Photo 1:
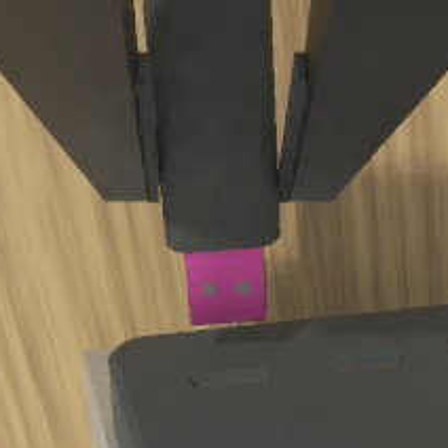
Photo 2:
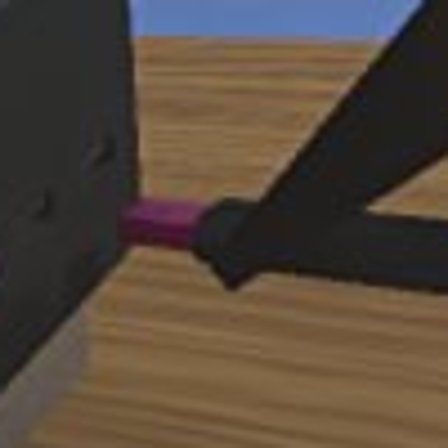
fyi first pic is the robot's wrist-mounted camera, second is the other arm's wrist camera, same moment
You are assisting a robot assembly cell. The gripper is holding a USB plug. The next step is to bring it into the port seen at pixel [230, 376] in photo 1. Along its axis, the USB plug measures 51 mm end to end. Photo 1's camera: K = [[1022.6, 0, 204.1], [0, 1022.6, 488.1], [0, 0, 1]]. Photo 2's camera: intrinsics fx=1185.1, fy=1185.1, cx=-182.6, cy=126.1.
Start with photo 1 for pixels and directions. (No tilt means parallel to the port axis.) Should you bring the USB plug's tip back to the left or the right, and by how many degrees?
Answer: The left, 2°
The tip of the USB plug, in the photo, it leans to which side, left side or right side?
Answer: right
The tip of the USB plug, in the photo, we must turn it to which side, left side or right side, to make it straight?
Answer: left
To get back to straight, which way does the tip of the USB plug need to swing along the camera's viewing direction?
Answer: Toward the camera
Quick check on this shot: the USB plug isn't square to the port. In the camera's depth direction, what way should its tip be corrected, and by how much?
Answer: Toward the camera, 2°
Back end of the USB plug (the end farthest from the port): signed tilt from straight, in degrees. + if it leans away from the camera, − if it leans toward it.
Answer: -2°
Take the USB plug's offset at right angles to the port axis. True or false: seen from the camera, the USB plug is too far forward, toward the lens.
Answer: False
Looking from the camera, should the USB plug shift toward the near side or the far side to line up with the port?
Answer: Near side
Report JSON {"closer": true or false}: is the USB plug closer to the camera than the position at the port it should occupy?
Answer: {"closer": false}
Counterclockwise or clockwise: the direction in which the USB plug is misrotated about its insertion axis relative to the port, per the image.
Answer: clockwise
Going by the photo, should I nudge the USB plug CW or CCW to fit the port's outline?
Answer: Nudge it 11° CCW.
